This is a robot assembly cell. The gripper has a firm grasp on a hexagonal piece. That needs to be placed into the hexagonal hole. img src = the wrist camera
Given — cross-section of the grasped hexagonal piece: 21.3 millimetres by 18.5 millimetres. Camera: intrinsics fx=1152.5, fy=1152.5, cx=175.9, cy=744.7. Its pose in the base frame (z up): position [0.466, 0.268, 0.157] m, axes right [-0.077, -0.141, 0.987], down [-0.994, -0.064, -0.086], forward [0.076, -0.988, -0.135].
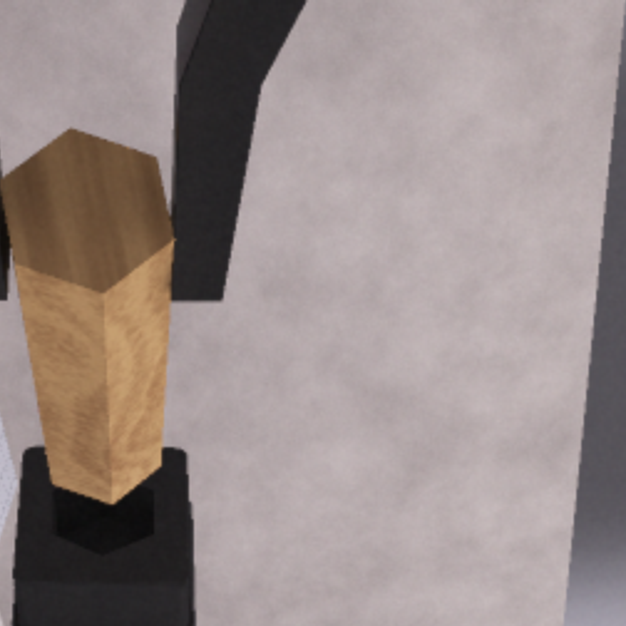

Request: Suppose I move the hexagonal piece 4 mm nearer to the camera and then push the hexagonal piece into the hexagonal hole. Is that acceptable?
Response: No. That move goes the wrong way. Swing the hexagonal piece's rear end 22 deg further from the camera, pivoting on its tip. Turn it 11 deg clockwise, as seen from its rear end. Move the hexagonal piece 4 mm further from the camera. Then guide it straight in.
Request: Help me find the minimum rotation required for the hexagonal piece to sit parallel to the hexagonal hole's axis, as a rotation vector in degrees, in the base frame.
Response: [1, 4, -22]
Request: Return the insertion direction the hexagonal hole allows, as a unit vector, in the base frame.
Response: [-0.46, -0.87, -0.19]
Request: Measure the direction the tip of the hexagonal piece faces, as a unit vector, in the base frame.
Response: [-0.10, -0.98, -0.19]
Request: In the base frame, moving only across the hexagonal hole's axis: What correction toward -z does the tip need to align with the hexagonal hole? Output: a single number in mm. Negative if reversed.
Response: 0
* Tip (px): [101, 445]
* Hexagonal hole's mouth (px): [103, 511]
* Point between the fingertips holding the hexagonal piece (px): [89, 272]
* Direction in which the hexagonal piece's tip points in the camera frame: [-0.04, 0.17, 0.98]
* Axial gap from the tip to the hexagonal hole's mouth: 20 mm
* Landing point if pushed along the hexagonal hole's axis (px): [104, 528]
